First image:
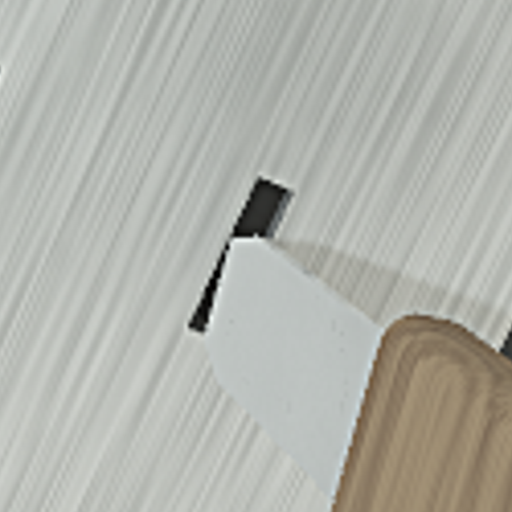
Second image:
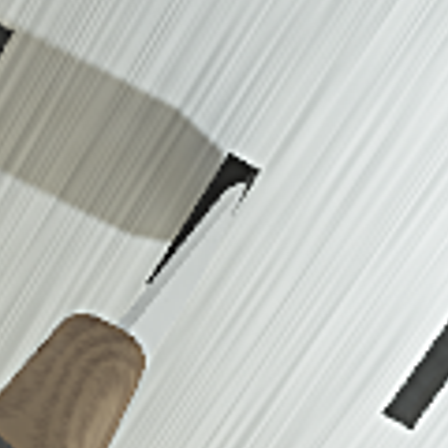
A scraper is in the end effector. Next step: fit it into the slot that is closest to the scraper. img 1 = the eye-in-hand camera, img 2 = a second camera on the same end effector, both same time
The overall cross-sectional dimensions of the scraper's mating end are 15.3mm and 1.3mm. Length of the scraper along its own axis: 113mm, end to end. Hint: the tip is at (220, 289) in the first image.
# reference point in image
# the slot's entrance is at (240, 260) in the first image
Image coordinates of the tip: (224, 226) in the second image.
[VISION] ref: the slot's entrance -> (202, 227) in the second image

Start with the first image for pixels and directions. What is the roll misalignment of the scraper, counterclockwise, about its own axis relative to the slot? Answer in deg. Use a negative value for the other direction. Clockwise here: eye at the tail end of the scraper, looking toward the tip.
7.4

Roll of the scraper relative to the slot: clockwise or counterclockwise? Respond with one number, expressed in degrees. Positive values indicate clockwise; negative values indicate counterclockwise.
-7.4

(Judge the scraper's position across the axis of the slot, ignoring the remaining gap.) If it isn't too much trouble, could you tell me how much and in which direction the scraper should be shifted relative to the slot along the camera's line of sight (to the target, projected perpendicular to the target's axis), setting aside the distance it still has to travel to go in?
1.7 mm toward the camera

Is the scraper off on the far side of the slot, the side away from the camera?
Yes

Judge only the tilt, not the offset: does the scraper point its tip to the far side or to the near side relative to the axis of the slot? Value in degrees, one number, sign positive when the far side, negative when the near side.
3.0

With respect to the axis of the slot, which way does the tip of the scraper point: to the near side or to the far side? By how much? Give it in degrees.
3.0° to the far side

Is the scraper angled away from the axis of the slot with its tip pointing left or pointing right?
Left
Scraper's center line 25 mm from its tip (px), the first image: (296, 359)
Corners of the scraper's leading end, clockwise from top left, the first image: (231, 236), (237, 238), (208, 341), (203, 340)
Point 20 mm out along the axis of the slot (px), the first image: (245, 327)
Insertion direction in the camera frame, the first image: [-0.20, -0.36, 0.91]
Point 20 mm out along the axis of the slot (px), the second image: (200, 291)
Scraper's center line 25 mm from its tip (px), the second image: (155, 313)
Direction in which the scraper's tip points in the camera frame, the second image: [0.40, -0.43, 0.81]
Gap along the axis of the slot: 3.9 mm
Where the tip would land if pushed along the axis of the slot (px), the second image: (224, 214)
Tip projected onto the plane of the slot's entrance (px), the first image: (219, 277)
